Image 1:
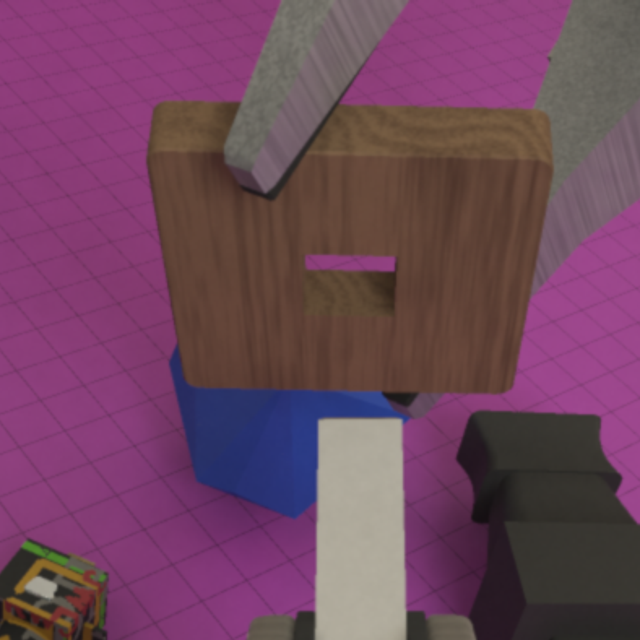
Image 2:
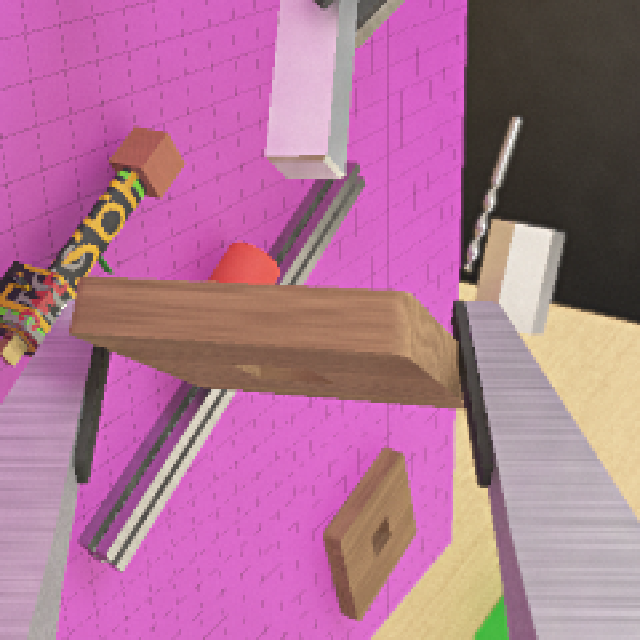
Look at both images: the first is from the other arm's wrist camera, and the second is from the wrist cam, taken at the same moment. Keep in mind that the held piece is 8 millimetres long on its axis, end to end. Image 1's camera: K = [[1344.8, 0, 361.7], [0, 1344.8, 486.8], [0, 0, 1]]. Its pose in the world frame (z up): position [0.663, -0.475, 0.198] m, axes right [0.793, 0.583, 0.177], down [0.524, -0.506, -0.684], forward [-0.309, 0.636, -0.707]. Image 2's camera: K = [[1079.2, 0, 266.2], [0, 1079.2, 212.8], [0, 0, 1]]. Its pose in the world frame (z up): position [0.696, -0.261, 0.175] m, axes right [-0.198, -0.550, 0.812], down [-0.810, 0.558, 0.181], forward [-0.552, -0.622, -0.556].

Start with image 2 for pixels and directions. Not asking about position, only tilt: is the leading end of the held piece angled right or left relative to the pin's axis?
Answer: right

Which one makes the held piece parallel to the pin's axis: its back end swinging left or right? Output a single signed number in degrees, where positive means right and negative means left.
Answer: 2

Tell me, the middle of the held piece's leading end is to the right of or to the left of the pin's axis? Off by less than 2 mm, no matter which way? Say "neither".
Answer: neither

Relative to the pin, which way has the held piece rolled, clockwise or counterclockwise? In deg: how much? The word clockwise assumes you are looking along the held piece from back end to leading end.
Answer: counterclockwise, 1°

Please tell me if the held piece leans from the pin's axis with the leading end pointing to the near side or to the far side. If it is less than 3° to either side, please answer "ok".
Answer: ok

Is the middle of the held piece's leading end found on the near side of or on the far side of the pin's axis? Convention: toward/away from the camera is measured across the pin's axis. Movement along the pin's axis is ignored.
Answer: far side

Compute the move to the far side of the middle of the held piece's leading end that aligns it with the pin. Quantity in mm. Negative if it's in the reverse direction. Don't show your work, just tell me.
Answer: -1.6

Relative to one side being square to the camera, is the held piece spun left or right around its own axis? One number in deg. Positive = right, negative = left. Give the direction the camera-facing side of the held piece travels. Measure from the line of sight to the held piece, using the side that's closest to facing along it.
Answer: -20

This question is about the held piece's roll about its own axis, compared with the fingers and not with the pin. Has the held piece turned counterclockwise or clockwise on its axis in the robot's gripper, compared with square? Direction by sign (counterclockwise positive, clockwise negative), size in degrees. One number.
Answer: 19
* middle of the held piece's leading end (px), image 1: (349, 286)
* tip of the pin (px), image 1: (360, 436)
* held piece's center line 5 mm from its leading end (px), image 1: (350, 256)
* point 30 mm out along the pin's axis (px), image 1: (359, 240)
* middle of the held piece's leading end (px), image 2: (290, 321)
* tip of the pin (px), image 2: (305, 170)
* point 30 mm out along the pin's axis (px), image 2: (288, 367)
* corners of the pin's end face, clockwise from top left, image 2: (270, 161), (323, 160), (339, 178), (288, 179)
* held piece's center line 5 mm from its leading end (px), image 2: (286, 355)
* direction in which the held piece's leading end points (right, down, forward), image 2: [0.13, -0.95, 0.28]
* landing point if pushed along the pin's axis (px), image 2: (303, 173)
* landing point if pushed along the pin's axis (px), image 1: (348, 439)

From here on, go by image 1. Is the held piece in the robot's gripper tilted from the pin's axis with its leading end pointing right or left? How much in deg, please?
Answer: left, 1°
